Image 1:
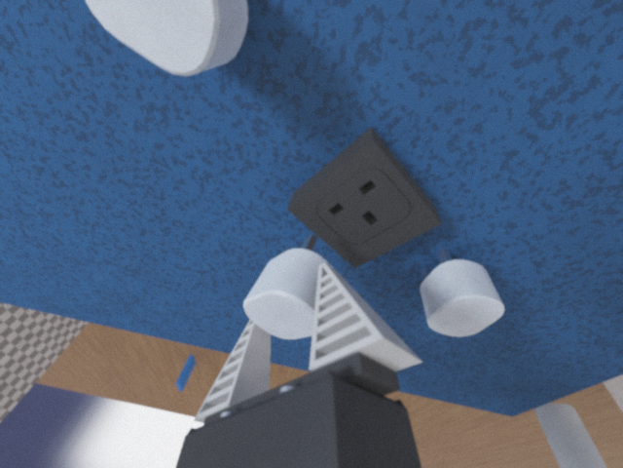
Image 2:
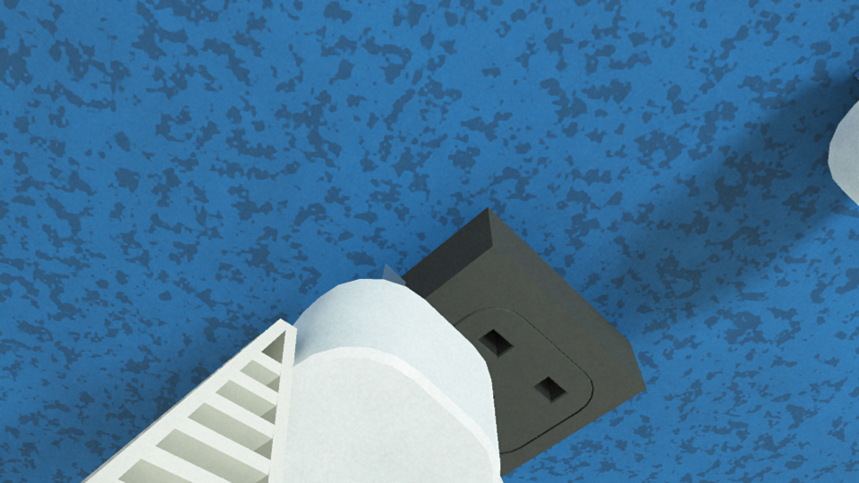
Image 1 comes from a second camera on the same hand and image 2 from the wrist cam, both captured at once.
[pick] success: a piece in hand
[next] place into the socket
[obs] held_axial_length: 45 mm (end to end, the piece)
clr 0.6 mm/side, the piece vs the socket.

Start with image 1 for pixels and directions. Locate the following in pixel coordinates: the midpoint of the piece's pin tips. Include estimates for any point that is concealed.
[310, 255]
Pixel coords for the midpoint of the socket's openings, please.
[362, 210]
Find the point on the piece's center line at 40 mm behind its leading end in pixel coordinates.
[284, 310]
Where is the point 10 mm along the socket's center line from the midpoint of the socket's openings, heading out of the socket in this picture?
[362, 221]
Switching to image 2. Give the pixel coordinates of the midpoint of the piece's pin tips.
[394, 335]
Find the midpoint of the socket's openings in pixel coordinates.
[495, 386]
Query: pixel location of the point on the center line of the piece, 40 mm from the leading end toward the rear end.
[378, 444]
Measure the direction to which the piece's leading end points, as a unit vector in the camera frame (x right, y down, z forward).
[0.02, -0.35, 0.93]
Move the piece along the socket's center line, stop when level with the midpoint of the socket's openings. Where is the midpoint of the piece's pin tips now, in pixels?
[397, 299]
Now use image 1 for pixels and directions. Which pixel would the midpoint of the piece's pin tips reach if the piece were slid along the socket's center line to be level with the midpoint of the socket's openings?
[313, 240]
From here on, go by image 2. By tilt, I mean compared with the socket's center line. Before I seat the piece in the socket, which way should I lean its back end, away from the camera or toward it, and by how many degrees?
Away from the camera, by 11 degrees.
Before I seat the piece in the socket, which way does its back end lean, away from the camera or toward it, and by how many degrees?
Toward the camera, by 11 degrees.
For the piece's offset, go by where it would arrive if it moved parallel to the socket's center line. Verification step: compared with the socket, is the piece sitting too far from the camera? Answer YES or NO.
NO
